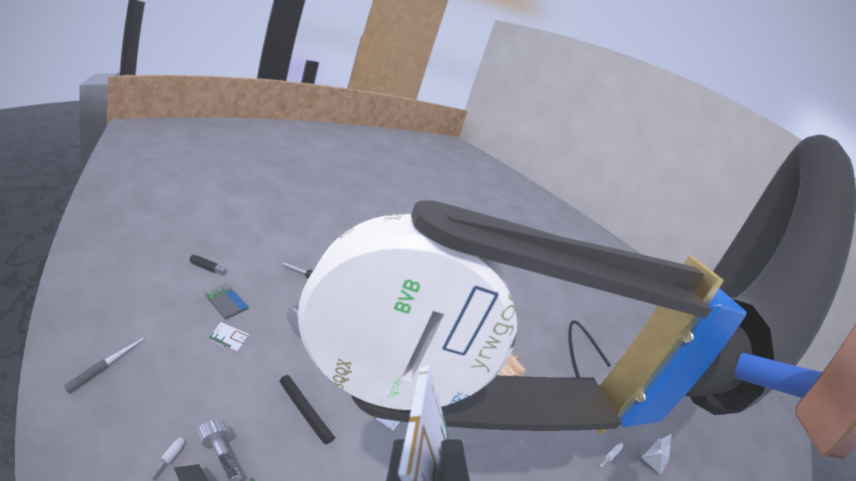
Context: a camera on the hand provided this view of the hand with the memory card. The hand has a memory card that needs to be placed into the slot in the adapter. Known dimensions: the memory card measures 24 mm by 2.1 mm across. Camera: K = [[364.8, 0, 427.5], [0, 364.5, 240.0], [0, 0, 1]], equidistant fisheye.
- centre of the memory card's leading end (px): (435, 404)
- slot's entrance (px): (421, 349)
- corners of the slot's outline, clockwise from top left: (433, 310), (444, 314), (411, 381), (400, 378)
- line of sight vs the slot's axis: 40.7°
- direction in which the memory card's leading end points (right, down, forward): [0.09, -0.25, 0.96]
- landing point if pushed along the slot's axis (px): (435, 369)

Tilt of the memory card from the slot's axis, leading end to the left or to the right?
right

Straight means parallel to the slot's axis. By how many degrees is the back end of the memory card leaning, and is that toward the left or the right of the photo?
4.3°, toward the left.

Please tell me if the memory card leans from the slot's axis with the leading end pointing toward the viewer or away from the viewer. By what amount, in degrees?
8.8° away

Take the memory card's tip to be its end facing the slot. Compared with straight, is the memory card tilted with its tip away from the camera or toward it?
It's tilted with its tip away from the camera.

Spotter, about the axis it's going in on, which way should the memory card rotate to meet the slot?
Clockwise

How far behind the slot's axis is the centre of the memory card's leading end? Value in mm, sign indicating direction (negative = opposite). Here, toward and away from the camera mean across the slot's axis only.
7

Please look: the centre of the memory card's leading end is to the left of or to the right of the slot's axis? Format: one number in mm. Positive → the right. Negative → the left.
4

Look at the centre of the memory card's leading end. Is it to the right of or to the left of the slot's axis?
right
